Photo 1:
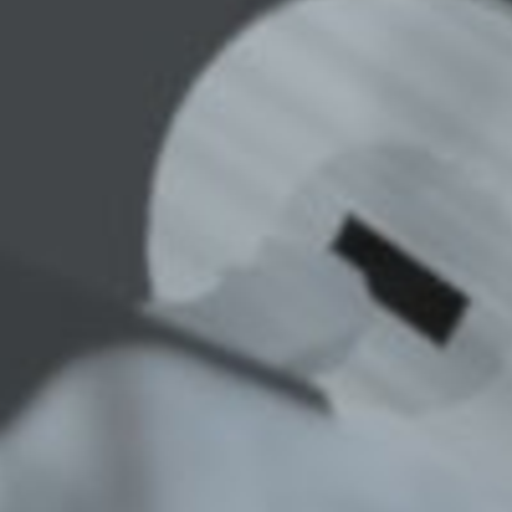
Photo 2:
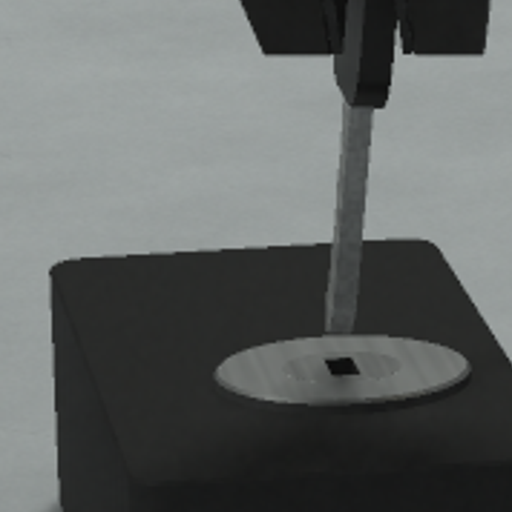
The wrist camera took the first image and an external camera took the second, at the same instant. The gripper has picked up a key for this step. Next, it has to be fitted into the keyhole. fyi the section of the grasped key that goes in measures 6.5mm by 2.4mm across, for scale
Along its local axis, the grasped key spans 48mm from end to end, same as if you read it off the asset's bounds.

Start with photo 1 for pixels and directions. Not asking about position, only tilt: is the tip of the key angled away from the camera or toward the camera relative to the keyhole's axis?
away
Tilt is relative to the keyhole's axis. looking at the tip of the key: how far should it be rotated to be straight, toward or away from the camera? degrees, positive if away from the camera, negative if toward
-6°
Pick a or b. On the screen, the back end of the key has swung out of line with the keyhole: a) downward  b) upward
b
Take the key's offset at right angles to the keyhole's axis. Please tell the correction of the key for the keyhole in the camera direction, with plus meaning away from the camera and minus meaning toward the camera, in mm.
-0.8 mm
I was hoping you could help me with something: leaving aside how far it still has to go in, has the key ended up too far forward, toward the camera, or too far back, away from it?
back
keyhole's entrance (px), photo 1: (396, 280)
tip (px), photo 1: (331, 284)
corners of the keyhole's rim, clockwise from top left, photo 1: (348, 209), (474, 298), (443, 351), (320, 263)
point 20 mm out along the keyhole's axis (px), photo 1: (163, 419)
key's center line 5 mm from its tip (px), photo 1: (281, 305)
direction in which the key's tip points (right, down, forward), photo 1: [0.55, -0.33, 0.77]
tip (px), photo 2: (338, 331)
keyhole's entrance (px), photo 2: (342, 367)
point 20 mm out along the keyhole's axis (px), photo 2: (336, 181)
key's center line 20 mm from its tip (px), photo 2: (354, 146)
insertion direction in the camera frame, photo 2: [0.05, 0.97, 0.25]
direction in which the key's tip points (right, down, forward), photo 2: [-0.07, 0.97, 0.24]
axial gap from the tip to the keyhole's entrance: 3.5 mm
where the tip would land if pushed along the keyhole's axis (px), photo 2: (339, 363)
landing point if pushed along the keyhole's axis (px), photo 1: (368, 262)
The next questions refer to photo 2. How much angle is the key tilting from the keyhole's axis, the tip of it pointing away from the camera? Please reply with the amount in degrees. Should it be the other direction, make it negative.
-1
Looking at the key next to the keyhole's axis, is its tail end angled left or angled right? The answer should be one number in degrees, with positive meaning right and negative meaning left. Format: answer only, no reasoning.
6
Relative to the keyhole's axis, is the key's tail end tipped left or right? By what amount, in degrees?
6 degrees right
